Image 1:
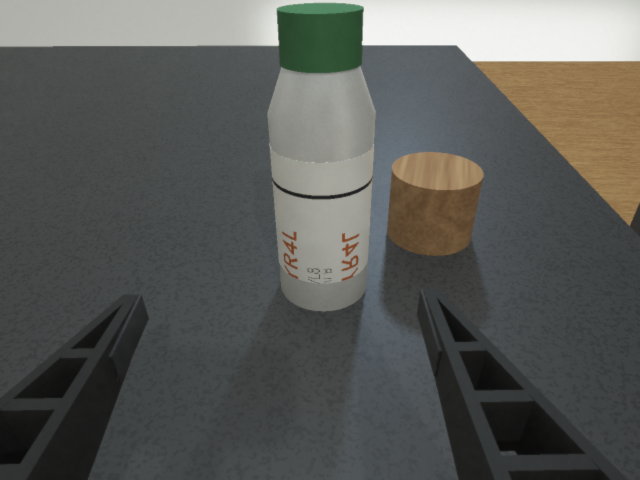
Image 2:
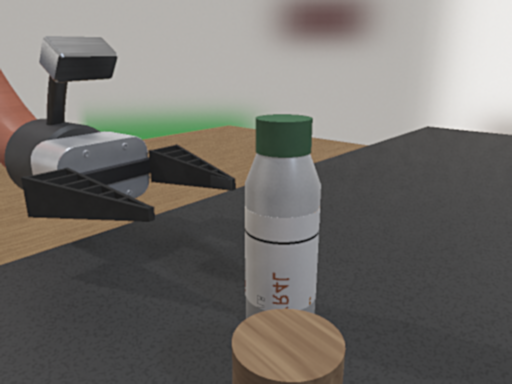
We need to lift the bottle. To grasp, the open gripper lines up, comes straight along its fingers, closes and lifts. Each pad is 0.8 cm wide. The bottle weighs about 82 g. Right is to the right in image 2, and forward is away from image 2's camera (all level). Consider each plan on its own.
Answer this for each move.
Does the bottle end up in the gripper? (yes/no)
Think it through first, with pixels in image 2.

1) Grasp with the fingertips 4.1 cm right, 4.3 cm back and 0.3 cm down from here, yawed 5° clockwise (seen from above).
Open fingertips: (213, 246) and (297, 210)
Their height above the table: 5.0 cm
Way in: clear.
The fingers overlap it by 0.4 cm from their tips.
They meet a corner or a slope.
That's too steep for friction to hold.
Answer: no

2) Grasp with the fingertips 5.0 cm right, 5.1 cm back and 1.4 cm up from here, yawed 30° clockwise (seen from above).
Open fingertips: (214, 213) and (334, 195)
Their height above the table: 6.6 cm
Way in: clear.
The fingers overlap it by 1.6 cm from their tips.
Width at the pads: 3.7 cm
Once gripped, the pads press on it about 15° from head-on.
Weight: about 82 g
Center of mass: (281, 234)
The pads can hold that.
Answer: yes

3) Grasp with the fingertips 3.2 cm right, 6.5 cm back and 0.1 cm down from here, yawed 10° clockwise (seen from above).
Open fingertips: (185, 263) and (290, 223)
Their height above the table: 5.1 cm
Way in: a finger hits the bottle at (279, 213).
Answer: no
